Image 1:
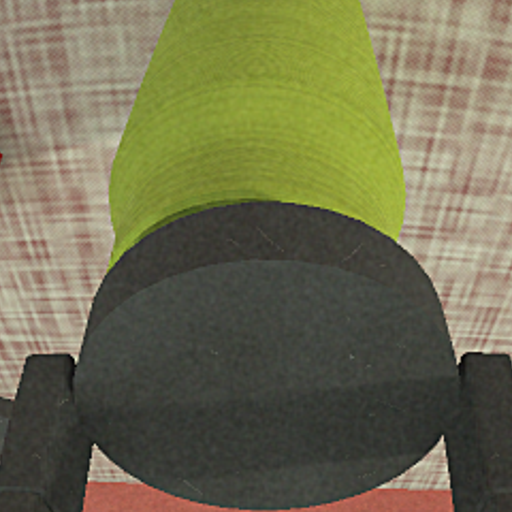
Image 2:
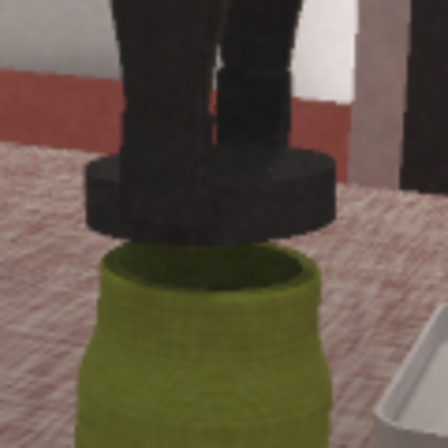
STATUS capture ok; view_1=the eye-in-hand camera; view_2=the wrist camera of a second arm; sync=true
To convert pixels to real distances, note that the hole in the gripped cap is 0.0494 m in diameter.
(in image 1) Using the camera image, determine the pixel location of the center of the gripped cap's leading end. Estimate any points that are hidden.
(266, 351)
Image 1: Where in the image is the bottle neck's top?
(251, 312)
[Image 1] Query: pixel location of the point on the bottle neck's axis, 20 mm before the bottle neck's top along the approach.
(247, 415)
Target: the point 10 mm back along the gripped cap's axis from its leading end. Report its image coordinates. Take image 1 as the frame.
(266, 402)
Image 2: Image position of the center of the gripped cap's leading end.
(211, 218)
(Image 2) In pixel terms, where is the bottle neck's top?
(210, 262)
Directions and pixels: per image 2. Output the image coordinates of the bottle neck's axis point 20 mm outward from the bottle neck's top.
(214, 171)
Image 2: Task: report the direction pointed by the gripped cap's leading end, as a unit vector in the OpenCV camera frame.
[0.05, 0.98, 0.21]
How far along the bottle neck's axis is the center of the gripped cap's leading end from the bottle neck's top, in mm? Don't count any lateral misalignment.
9 mm
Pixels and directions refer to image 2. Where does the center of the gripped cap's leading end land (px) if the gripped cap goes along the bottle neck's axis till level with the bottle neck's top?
(209, 259)
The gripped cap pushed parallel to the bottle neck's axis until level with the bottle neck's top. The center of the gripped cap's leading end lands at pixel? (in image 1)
(267, 307)
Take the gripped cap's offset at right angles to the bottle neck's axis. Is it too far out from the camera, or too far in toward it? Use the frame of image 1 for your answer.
Too far in toward the camera, 1 mm.
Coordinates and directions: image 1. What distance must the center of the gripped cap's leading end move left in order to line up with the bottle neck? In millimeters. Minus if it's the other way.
3
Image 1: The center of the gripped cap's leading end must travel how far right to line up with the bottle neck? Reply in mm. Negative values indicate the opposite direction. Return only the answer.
-3
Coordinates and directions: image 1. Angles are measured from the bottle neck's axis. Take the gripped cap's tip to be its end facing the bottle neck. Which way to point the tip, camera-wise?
Toward the camera.
